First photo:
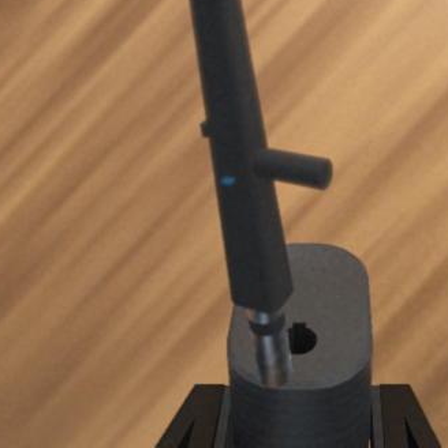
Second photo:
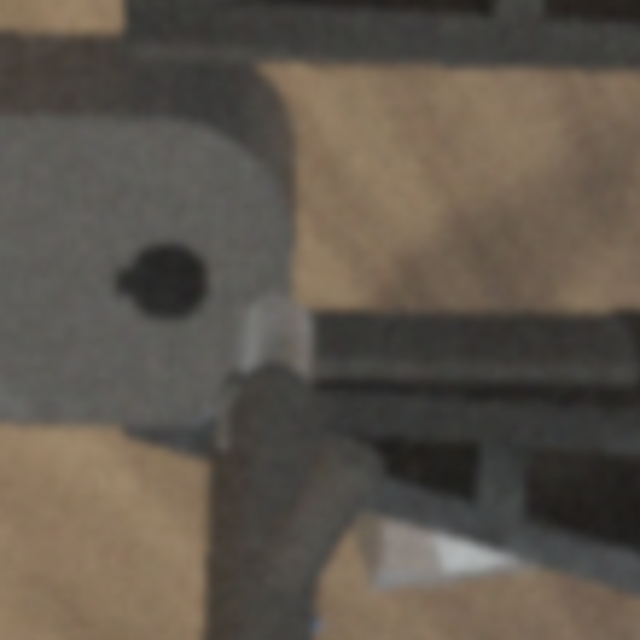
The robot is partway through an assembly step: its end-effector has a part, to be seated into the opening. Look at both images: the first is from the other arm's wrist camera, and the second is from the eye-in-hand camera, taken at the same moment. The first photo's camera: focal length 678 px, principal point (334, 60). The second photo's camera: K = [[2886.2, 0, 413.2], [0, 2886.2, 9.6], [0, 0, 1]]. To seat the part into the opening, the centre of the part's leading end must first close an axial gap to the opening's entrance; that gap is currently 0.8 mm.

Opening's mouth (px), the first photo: (298, 340)
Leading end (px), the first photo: (275, 374)
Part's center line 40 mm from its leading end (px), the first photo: (219, 28)
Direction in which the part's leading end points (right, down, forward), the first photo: [0.09, 0.92, 0.37]
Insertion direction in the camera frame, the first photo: [0.00, 0.93, 0.38]
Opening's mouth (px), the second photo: (167, 282)
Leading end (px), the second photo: (276, 328)
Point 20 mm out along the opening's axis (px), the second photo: (141, 443)
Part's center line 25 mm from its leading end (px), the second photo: (261, 591)
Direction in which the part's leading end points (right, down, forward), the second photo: [-0.02, -0.36, 0.93]
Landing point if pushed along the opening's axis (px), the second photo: (277, 322)
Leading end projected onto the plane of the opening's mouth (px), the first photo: (275, 379)
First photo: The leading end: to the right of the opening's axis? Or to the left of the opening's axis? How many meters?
Left, 0.0027 m
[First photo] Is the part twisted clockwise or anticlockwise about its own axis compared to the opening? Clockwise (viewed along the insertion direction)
Clockwise
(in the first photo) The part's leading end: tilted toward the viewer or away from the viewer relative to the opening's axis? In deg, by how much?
Toward, 1°
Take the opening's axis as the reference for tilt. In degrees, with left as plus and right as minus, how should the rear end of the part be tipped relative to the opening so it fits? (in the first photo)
-5°
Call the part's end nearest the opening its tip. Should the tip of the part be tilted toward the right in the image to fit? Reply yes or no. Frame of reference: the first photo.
no
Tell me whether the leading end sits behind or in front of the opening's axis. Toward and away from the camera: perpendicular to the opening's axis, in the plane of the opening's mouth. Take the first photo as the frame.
In front
